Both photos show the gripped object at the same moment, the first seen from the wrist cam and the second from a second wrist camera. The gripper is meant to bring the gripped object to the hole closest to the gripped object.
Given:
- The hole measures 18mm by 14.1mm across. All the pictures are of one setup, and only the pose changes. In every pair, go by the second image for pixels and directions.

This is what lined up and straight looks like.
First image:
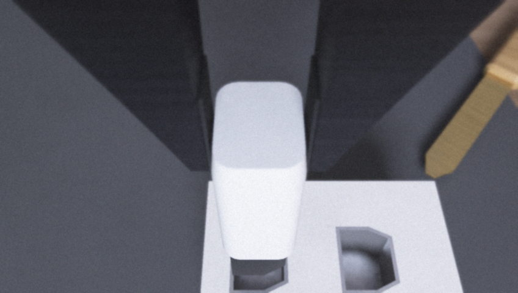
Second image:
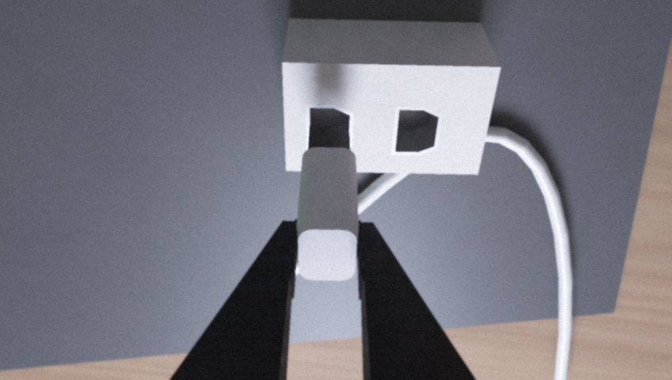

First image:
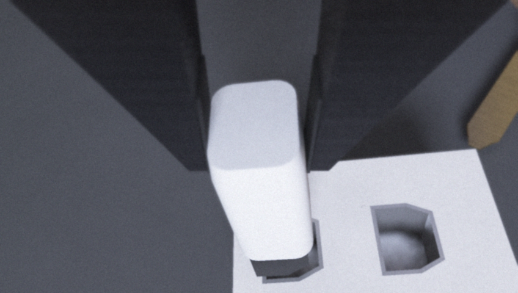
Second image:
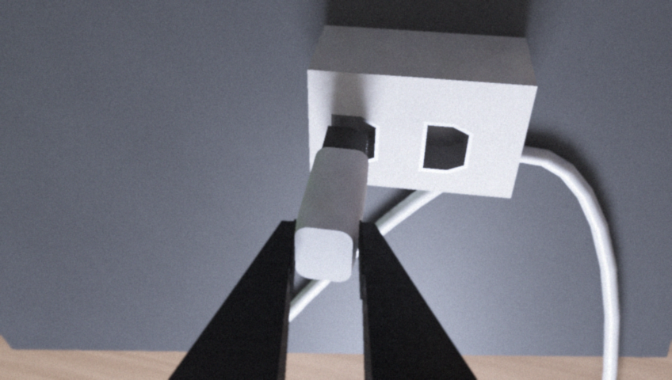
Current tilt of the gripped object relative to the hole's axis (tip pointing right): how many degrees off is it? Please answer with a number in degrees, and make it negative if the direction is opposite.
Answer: 0
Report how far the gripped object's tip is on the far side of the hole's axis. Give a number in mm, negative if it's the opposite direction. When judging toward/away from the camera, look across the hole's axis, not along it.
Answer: 1
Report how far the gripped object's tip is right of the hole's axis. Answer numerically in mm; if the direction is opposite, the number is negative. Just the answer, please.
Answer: -2

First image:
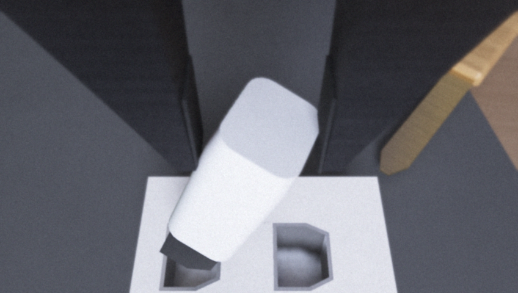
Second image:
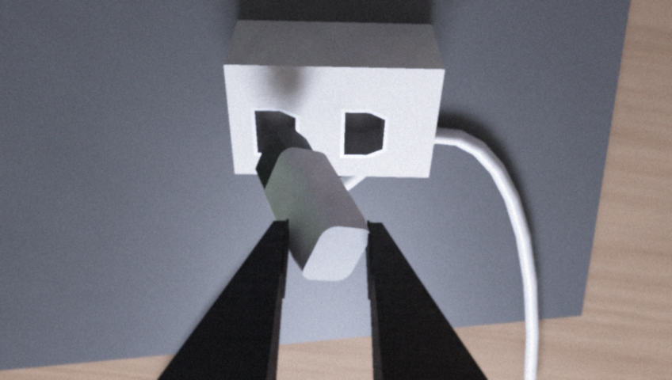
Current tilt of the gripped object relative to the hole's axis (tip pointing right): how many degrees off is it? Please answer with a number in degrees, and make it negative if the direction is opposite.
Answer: -21
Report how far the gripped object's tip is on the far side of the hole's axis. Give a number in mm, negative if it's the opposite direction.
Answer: -1
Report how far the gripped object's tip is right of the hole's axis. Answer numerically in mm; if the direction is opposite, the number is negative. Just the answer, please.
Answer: 3

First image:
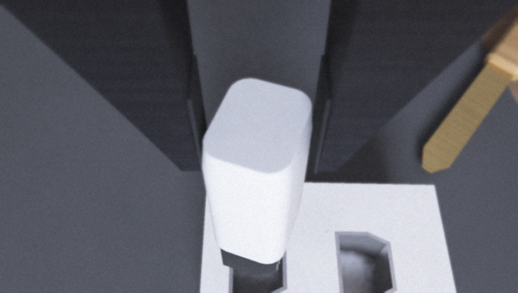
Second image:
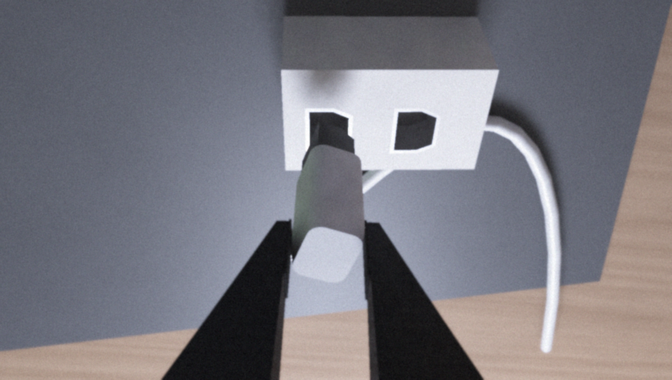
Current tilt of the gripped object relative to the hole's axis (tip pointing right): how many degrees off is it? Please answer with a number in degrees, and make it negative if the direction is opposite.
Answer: 2
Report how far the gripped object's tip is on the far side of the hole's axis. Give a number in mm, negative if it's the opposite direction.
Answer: -2
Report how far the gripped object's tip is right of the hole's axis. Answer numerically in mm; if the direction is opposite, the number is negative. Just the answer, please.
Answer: 0
